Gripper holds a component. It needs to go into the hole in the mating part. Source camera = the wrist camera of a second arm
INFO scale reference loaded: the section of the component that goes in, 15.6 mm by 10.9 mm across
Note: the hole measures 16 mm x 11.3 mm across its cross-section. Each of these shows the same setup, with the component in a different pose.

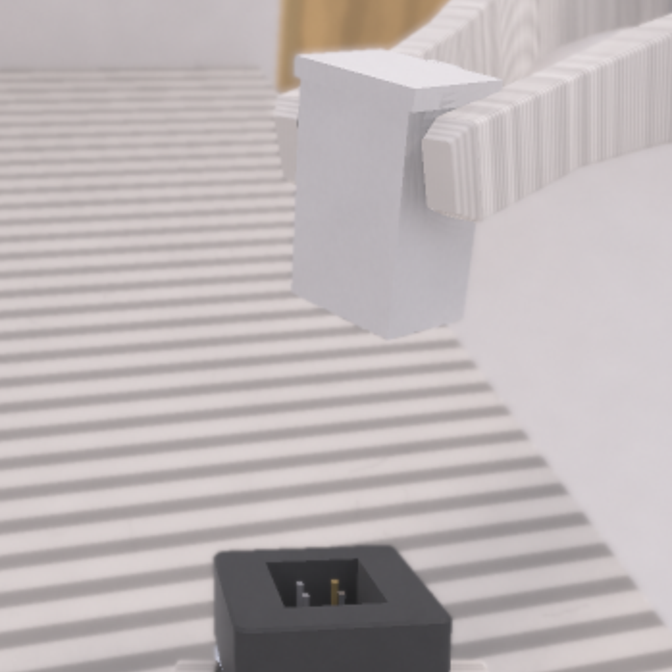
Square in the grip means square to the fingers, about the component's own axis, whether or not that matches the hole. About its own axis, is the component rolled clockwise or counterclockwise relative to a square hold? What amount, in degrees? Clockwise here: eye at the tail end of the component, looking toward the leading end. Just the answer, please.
clockwise, 4 deg

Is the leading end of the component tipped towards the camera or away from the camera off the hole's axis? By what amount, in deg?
away, 16 deg

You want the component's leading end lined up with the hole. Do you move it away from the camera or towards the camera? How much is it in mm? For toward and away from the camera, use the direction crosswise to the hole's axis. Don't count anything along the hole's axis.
towards, 1 mm
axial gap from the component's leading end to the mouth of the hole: 31 mm

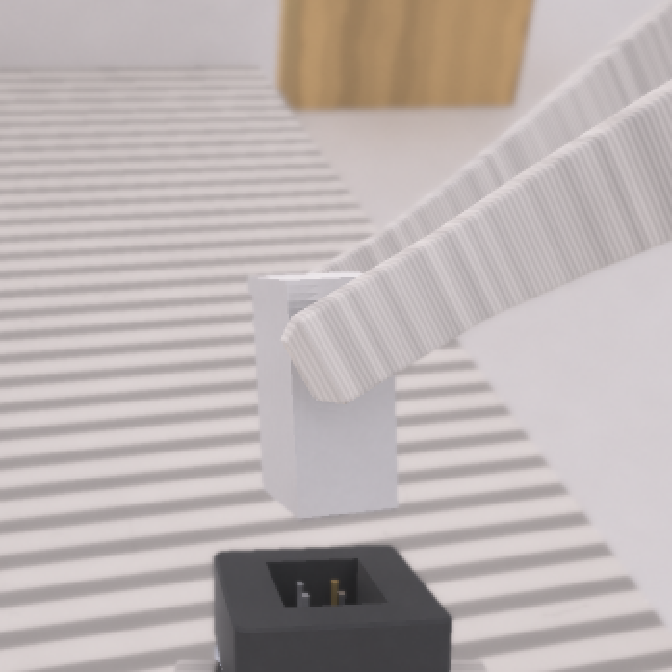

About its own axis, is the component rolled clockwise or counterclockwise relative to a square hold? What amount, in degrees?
counterclockwise, 5 deg

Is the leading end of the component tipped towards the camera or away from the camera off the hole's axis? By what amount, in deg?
towards, 1 deg

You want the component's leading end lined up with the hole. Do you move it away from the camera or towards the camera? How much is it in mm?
away, 2 mm
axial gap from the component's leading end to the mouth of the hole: 10 mm

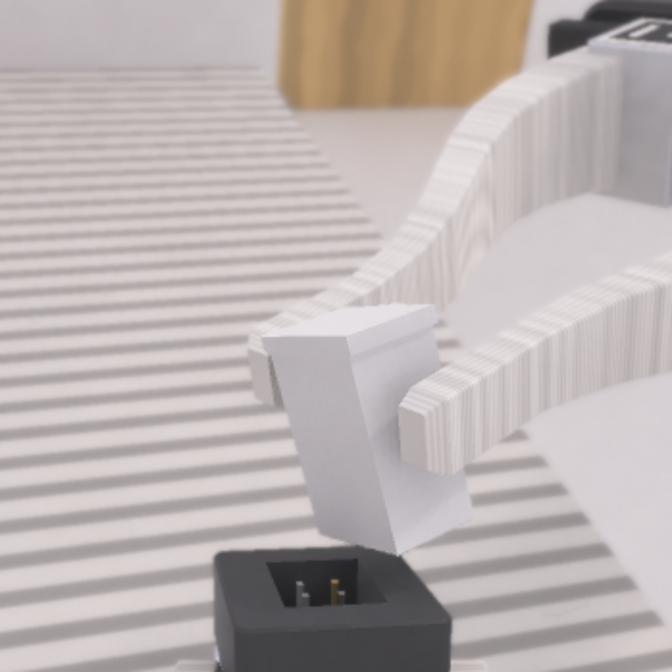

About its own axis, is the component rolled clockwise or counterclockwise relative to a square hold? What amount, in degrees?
clockwise, 9 deg

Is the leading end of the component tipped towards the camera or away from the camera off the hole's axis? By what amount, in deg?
away, 3 deg

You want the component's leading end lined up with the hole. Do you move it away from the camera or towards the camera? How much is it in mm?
towards, 1 mm
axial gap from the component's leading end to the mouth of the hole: 6 mm

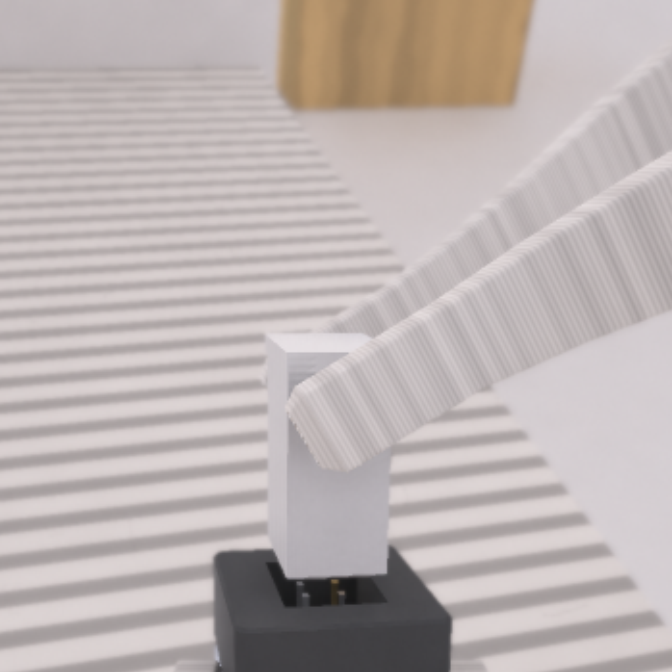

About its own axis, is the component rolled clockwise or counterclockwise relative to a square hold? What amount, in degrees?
0 deg

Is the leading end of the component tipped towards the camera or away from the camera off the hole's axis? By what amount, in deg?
0 deg

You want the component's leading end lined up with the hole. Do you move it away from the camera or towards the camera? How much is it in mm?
0 mm
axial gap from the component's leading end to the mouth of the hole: 3 mm

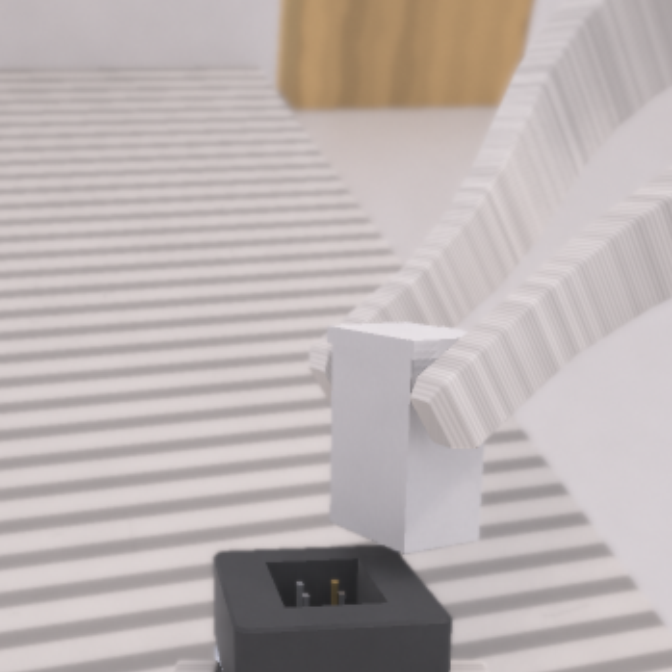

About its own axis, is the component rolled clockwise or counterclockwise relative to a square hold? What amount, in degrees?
0 deg

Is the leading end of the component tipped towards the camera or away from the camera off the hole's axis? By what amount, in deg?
0 deg

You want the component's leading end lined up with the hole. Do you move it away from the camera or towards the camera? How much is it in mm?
towards, 9 mm
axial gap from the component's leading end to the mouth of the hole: 3 mm
